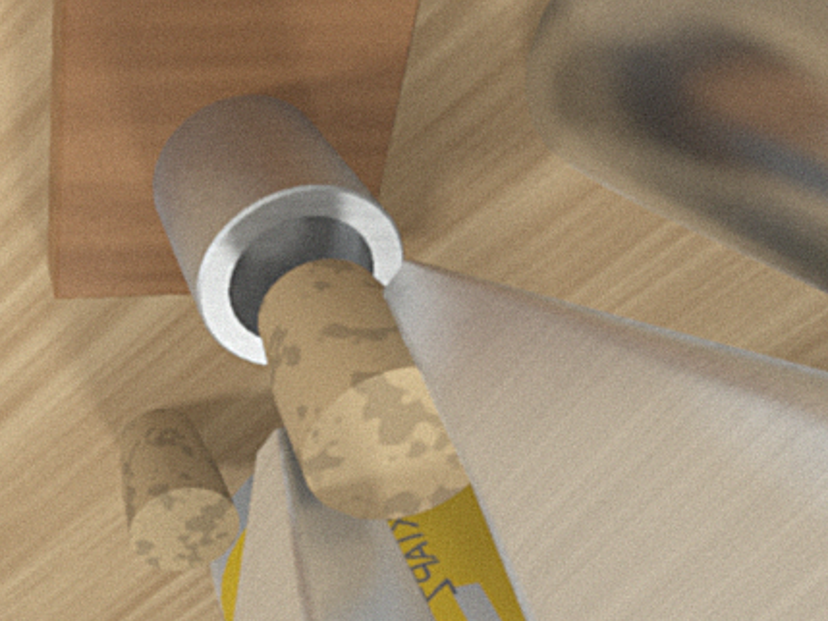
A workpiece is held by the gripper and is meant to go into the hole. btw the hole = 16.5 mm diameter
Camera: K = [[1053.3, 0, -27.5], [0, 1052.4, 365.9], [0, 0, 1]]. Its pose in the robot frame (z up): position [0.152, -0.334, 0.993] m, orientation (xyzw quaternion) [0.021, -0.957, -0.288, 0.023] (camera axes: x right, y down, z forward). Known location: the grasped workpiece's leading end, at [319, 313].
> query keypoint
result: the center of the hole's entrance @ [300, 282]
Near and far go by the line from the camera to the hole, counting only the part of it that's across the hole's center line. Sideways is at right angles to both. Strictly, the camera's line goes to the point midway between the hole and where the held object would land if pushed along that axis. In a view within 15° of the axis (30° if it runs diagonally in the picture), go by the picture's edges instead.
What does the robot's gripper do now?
It's lined up and straight, so guide it straight in.
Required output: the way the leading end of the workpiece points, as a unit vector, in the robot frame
[0.00, 0.00, -1.00]
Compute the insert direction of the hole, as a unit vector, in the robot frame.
[0.00, 0.00, -1.00]
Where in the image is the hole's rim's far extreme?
[331, 332]
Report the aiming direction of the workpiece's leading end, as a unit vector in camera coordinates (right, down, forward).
[-0.03, -0.55, 0.83]
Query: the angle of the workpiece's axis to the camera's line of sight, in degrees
36.1
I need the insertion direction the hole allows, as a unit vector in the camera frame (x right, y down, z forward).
[-0.03, -0.55, 0.83]
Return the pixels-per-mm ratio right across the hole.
9.3
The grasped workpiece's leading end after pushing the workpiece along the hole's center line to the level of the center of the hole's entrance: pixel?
[300, 281]
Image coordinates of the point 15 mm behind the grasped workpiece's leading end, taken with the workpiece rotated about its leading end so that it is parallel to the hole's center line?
[367, 393]
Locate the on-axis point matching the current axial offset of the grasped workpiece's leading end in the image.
[319, 313]
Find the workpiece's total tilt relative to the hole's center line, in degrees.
0.1
